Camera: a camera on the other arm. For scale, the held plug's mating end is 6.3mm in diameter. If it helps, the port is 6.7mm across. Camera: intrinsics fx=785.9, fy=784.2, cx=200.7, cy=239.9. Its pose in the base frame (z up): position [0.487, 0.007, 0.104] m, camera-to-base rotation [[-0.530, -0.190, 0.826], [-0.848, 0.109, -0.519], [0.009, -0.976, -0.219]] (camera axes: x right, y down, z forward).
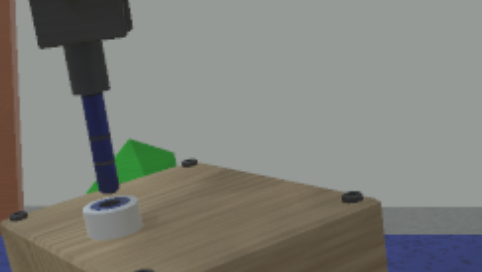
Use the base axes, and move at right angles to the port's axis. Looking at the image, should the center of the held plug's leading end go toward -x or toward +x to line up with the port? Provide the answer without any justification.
-x

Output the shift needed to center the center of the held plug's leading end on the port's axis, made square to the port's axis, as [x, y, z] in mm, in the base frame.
[-3.5, 2.2, -0.5]

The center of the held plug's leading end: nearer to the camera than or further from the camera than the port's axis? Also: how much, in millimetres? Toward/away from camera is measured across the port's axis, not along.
Hard to tell from this view: somewhere between 3 mm nearer and 7 mm further. A closer look or another angle would help.

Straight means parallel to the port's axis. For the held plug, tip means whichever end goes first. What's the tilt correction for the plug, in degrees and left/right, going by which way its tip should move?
2° right

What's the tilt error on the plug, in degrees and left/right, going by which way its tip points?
2° left

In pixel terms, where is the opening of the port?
[110, 203]

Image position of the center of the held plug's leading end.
[109, 192]

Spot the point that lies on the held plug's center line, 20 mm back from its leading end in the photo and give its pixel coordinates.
[97, 126]

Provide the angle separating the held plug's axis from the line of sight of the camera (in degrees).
74

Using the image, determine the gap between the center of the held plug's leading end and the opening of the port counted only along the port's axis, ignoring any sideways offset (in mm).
2

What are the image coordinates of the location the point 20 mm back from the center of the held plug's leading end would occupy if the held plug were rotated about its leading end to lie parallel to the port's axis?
[95, 126]

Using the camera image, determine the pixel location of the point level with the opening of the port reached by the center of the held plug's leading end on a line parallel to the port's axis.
[111, 199]

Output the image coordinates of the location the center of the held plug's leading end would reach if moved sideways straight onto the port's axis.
[108, 195]
